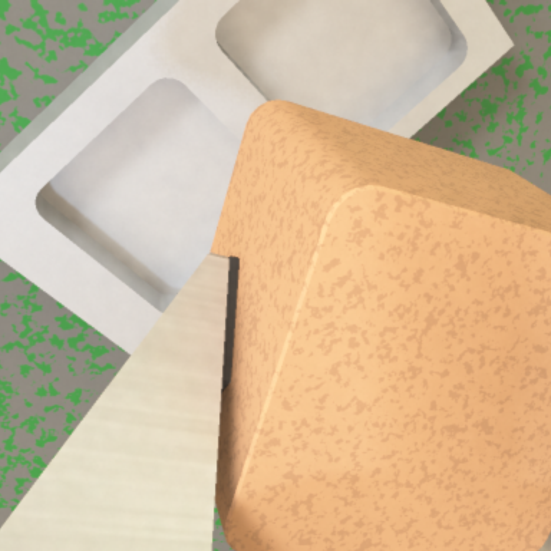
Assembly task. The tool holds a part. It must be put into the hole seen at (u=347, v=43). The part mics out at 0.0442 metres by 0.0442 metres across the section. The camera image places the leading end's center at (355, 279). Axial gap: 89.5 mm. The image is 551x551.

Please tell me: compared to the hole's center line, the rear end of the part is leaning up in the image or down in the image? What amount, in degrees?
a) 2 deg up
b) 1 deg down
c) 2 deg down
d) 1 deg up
a
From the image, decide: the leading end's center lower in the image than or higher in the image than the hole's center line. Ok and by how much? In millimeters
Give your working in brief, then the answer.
Leading end at (355, 279), hole at (347, 43)
Gap along the axis ≈ 89.5 mm
Pushed straight in, it lands at (264, 115)
Its miss has a component of 65.6 px down in the image
Scale that way ≈ 4.32 px/mm
Offset = 65.6 / 4.32 = 15.2 mm
Answer: Lower, 15.2 mm
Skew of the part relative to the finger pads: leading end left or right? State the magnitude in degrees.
Left, 3 deg
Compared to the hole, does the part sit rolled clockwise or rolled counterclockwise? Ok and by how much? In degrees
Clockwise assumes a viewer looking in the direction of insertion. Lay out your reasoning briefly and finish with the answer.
Across its leading end, its midline runs from (310, 404) to (405, 137)
Matched to the hole, that would run from (249, 379) to (463, 176)
So it's rolled about 30° counterclockwise
Answer: Counterclockwise, 30 deg
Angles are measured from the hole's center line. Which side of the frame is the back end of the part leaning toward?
Right
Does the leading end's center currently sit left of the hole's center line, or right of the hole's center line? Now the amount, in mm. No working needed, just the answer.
Left, 20.8 mm
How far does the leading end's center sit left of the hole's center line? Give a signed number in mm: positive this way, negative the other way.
+20.8
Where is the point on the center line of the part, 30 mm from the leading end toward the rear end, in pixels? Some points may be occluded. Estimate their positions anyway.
(433, 378)
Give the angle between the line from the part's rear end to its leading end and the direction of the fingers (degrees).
40 deg
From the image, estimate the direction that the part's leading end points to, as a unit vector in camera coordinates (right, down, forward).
[-0.36, -0.46, 0.81]
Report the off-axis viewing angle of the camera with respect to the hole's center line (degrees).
17 deg
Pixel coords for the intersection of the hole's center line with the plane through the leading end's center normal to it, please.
(489, 167)
